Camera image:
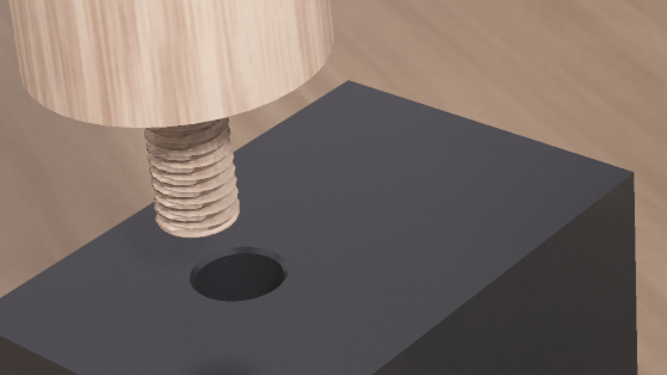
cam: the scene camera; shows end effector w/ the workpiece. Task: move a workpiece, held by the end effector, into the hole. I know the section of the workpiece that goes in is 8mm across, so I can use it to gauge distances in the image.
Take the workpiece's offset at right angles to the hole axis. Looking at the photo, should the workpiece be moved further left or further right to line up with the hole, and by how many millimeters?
Further right, 3.2 mm
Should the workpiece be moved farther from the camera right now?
Yes
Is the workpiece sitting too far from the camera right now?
No
